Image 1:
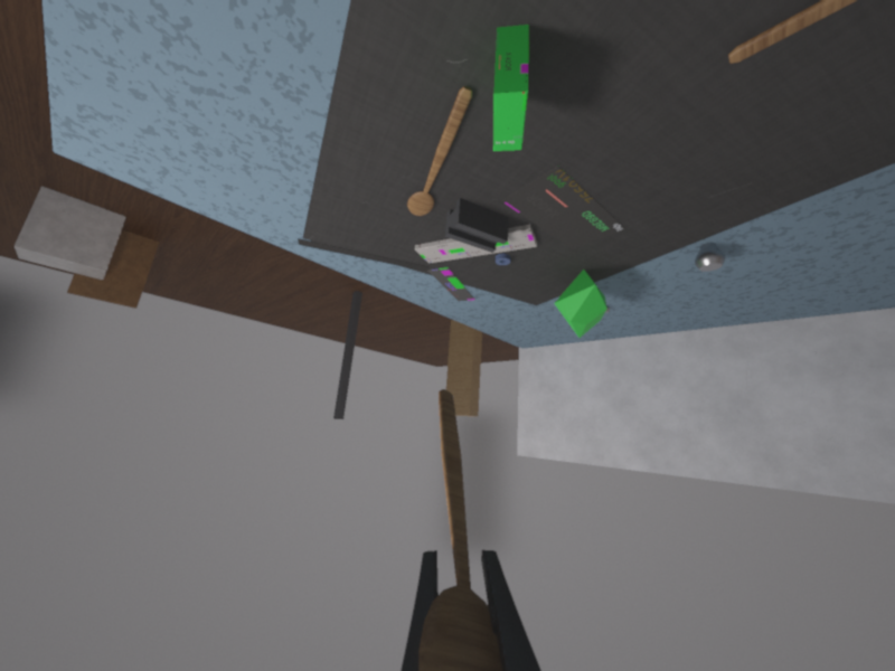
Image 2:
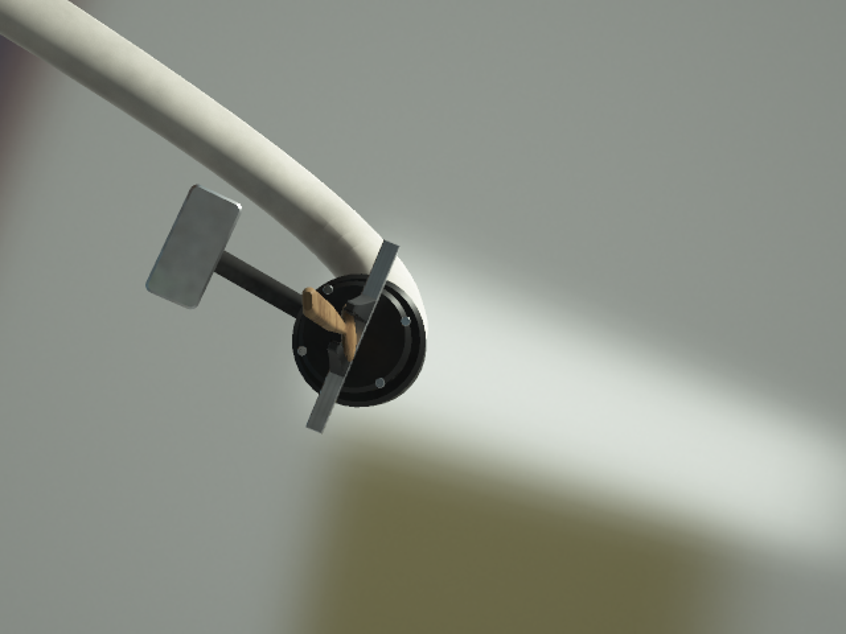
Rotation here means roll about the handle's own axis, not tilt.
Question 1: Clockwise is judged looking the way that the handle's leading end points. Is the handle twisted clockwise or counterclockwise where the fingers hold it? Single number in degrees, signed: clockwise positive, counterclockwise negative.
26
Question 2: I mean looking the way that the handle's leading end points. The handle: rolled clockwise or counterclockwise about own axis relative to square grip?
clockwise
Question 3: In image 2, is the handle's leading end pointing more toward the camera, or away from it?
toward
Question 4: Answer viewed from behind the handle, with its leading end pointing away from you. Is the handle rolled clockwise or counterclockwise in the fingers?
clockwise
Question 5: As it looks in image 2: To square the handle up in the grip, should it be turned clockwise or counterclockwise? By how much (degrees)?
clockwise, 26°
